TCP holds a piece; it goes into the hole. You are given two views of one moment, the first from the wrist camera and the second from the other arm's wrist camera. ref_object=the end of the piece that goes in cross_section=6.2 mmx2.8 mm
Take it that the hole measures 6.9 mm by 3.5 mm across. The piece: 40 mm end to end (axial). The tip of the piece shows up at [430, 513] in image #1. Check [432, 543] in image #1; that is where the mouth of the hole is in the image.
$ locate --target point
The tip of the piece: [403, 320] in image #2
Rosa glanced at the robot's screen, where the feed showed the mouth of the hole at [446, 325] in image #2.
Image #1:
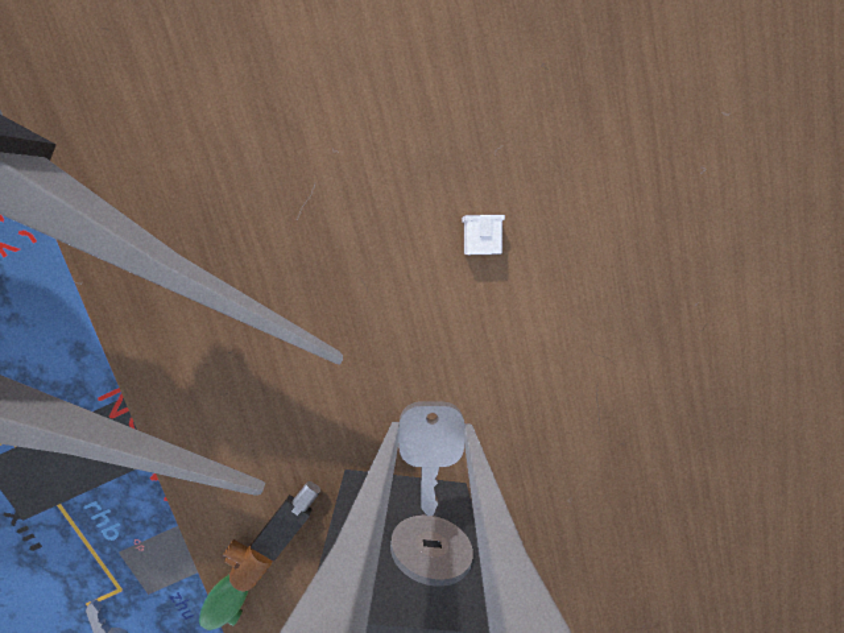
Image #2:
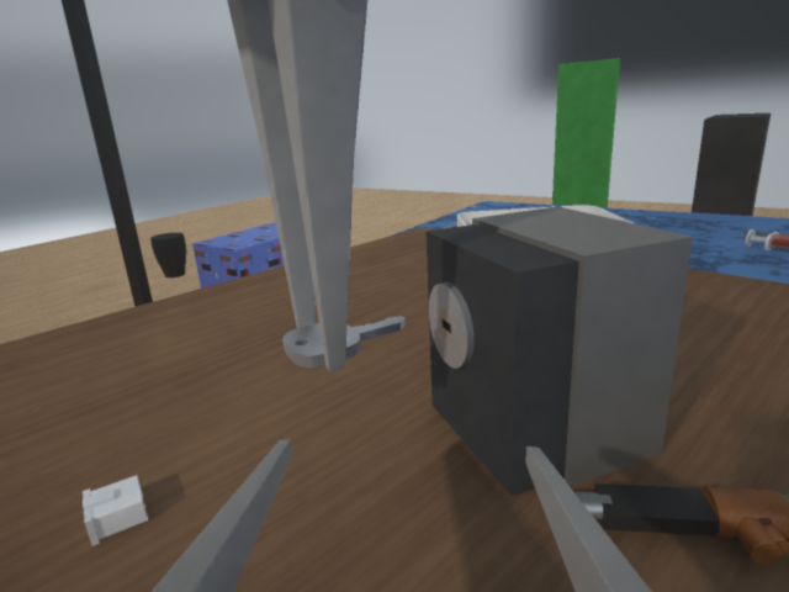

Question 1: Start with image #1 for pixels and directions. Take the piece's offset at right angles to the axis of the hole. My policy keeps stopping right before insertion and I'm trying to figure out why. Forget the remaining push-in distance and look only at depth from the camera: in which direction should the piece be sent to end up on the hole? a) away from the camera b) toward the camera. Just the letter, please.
a

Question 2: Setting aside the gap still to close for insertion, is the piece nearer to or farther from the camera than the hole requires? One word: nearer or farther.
nearer

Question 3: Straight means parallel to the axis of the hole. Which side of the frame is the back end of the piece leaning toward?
Left

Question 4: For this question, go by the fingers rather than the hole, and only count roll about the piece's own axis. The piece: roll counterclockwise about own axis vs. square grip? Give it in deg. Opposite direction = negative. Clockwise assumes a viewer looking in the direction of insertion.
+4

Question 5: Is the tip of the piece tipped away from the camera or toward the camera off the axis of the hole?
away

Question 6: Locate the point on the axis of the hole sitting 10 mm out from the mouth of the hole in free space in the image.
[436, 519]

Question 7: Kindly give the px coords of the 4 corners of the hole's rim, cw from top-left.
[422, 539], [440, 541], [441, 548], [423, 546]

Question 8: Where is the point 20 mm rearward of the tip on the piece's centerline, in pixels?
[431, 459]

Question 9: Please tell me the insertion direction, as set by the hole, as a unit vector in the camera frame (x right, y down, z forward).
[-0.16, 0.97, 0.16]

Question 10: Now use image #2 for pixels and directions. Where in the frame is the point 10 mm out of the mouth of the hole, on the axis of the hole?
[420, 331]

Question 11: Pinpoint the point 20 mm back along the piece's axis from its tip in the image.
[348, 335]

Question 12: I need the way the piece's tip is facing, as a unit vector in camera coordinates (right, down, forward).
[0.87, -0.21, 0.44]

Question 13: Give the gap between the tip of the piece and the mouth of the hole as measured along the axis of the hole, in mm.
17.7

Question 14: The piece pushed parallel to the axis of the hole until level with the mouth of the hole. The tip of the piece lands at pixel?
[451, 311]

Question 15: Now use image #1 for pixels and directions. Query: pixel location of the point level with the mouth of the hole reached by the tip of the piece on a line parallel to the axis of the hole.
[422, 558]
